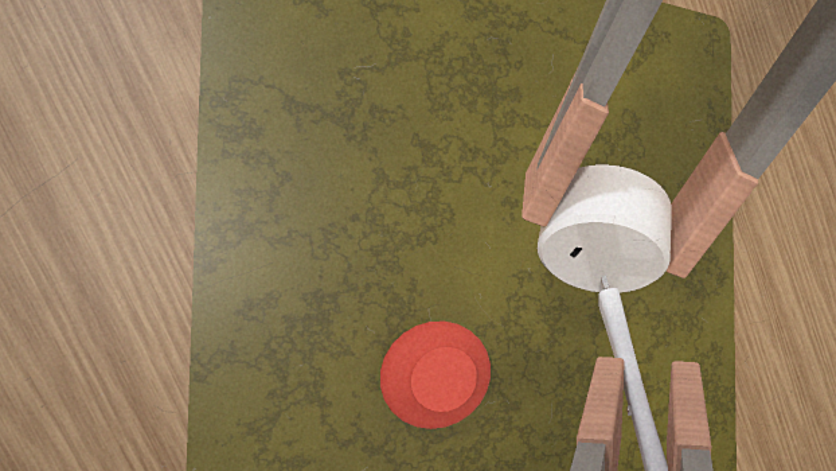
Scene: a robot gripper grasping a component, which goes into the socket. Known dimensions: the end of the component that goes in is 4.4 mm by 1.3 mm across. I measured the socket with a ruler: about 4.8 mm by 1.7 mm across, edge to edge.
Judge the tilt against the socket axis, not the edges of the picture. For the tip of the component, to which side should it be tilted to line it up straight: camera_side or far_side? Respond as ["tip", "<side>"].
["tip", "far_side"]

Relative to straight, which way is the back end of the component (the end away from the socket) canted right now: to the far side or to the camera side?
Far side

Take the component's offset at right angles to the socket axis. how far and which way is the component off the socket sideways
7.3 mm right

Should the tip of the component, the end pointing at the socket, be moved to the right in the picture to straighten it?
Yes

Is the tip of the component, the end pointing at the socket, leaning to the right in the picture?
No

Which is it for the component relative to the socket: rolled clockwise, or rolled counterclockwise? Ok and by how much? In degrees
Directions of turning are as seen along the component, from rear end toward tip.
Hard to tell from this view: somewhere between 13.0 degrees counterclockwise and 43.0 degrees counterclockwise. A closer look or another angle would help.

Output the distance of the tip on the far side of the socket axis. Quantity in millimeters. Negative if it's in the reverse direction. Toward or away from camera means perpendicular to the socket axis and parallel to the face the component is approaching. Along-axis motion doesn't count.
4.6

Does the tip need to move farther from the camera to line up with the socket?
No
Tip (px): (603, 279)
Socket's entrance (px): (575, 252)
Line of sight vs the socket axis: 55.1 degrees
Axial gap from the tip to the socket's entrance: 3.8 mm
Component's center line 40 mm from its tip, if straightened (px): (585, 446)
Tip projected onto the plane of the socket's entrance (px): (604, 266)
